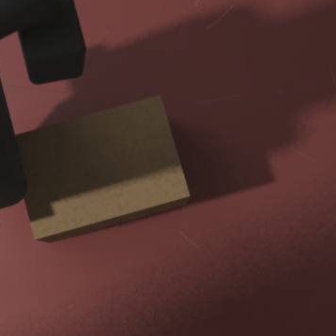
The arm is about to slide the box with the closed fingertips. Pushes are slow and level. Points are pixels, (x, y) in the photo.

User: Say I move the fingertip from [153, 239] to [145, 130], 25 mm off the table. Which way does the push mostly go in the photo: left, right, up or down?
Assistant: up

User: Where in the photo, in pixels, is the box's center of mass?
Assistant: [102, 172]

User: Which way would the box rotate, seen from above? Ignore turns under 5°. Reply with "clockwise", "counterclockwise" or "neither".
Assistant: counterclockwise
